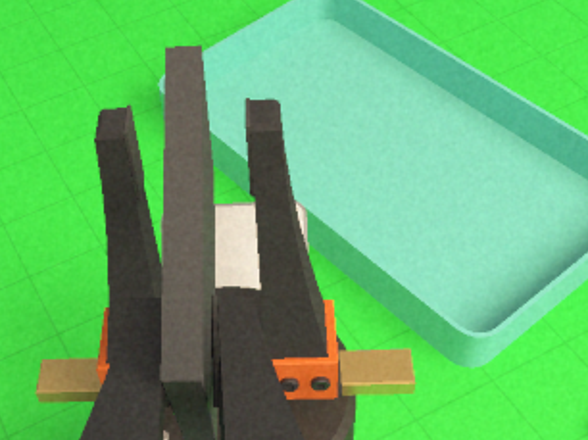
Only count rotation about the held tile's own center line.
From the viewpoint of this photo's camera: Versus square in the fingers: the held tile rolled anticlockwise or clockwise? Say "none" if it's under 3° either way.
anticlockwise

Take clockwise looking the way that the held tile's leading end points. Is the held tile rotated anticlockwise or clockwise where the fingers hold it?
anticlockwise

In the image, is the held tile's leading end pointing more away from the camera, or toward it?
away
